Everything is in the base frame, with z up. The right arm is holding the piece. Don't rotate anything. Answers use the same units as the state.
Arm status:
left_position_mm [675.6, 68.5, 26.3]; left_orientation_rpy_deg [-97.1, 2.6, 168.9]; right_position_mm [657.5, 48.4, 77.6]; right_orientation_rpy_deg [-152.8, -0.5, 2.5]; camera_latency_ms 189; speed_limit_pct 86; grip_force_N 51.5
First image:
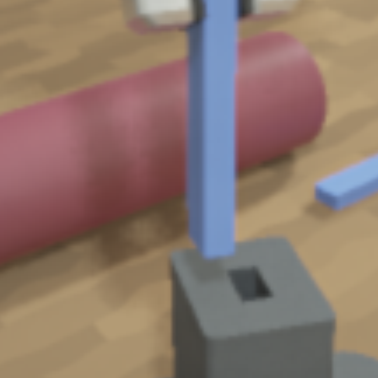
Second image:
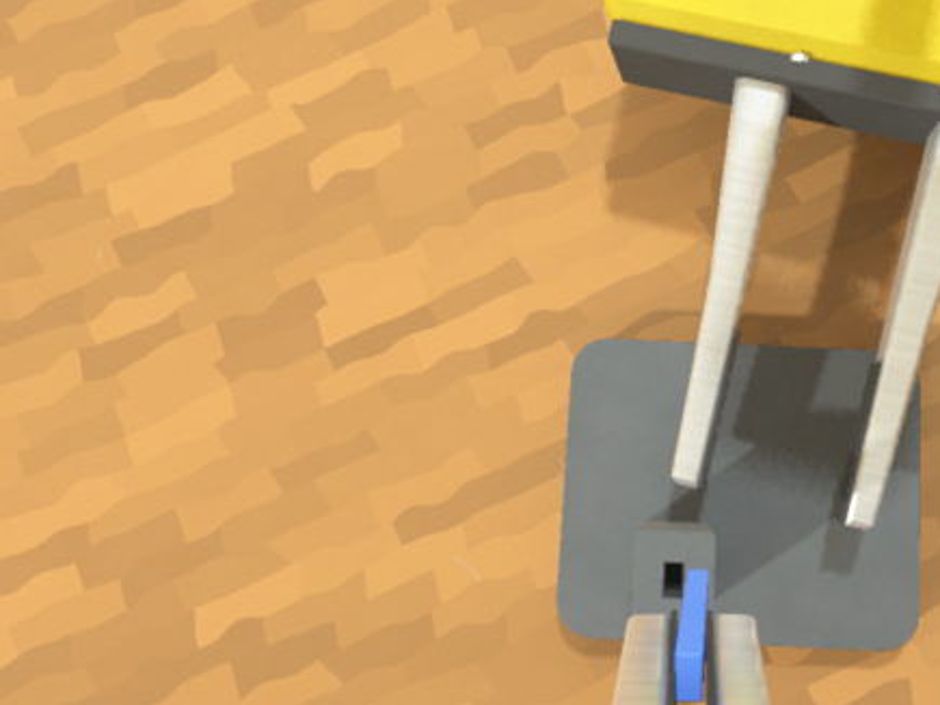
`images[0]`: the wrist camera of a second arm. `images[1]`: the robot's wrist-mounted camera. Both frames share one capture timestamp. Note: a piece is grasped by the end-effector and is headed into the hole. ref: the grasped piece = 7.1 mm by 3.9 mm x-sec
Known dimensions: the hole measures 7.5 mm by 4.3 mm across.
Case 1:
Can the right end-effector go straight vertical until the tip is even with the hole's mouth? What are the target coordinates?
[657.5, 48.4, 71.0]

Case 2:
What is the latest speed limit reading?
86%
